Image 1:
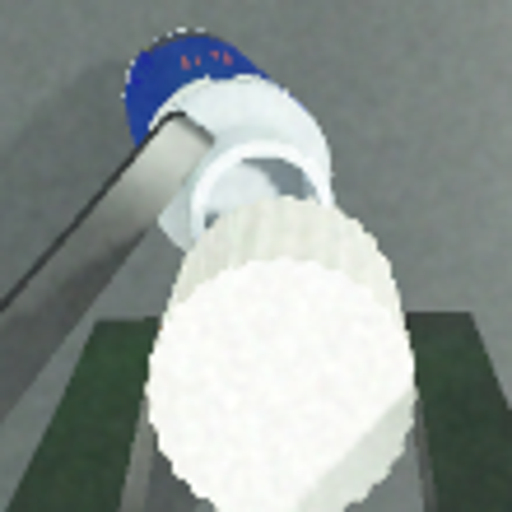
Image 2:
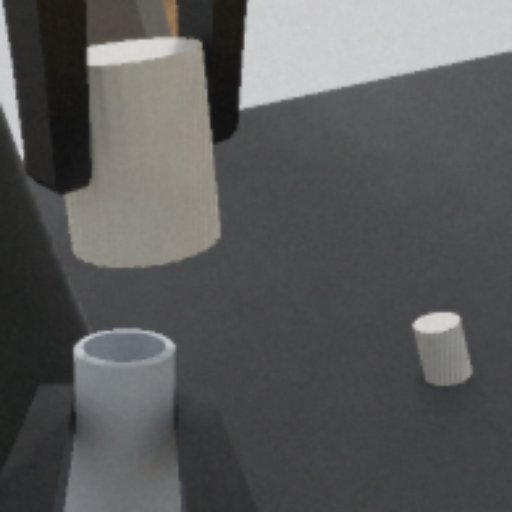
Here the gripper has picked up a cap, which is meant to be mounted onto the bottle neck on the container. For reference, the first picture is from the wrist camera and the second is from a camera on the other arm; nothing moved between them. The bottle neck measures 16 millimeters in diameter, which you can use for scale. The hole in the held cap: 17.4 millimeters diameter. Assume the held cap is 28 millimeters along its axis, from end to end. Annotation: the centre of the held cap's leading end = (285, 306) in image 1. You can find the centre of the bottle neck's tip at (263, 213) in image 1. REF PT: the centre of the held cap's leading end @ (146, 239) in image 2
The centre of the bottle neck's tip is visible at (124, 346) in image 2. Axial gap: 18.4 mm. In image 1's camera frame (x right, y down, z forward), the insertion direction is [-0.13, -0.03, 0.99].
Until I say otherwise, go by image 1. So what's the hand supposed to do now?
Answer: Swing the cap's rear end 8° right, pivoting on its leading end. Shift the cap 5.7 mm toward the top of the picture. Then guide it straight on.
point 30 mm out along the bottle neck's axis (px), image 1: (301, 274)
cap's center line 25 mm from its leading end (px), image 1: (282, 380)
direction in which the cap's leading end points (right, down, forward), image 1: [0.02, -0.03, 1.00]
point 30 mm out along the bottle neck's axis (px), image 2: (121, 158)
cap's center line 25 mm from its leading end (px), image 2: (125, 73)
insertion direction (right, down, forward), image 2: [0.01, 0.98, 0.20]
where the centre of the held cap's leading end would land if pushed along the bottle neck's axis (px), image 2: (147, 356)
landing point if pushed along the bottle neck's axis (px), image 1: (264, 265)
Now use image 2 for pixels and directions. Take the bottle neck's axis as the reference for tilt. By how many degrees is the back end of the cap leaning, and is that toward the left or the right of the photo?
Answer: 6°, toward the left.
